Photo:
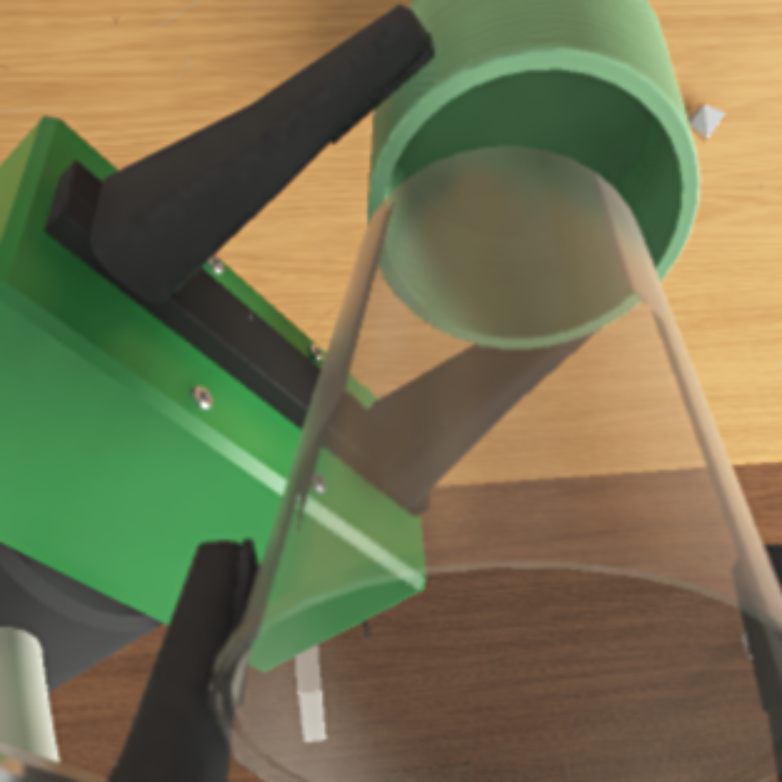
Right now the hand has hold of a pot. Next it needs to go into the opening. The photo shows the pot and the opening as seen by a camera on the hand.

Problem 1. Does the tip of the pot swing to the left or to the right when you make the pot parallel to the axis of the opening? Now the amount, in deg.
Left, 1 deg
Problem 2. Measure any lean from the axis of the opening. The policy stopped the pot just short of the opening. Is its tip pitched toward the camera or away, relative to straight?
Its tip is pitched away from the camera.
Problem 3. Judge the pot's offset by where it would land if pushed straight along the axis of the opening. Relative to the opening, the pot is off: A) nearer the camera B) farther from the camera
B
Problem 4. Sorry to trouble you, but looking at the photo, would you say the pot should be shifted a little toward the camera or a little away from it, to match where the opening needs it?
toward
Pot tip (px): (497, 286)
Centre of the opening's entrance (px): (530, 222)
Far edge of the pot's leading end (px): (508, 393)
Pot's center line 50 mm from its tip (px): (502, 499)
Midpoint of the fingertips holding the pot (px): (497, 553)
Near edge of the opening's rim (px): (521, 71)
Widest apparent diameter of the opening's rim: 306 px
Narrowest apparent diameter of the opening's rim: 262 px
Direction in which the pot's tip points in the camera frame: [0.04, -0.83, 0.56]
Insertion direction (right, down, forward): [0.01, -0.84, 0.54]
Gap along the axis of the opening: 12.2 mm
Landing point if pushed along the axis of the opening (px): (495, 244)
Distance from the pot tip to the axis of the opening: 7.6 mm
